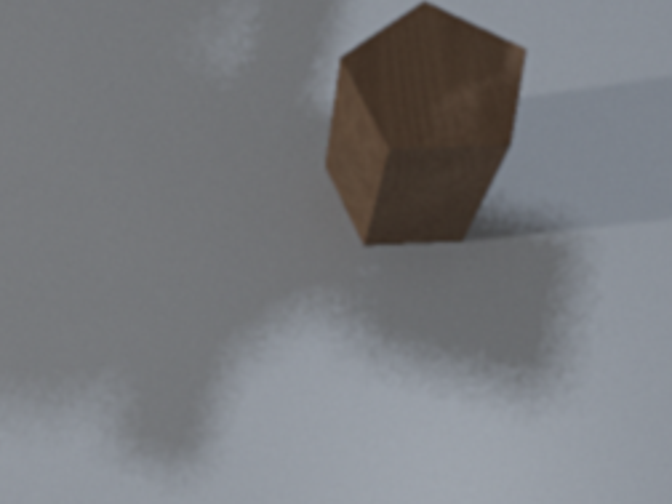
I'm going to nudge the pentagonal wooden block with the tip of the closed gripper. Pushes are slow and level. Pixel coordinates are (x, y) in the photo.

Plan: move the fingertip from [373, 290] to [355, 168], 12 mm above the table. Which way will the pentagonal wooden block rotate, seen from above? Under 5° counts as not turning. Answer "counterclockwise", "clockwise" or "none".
clockwise
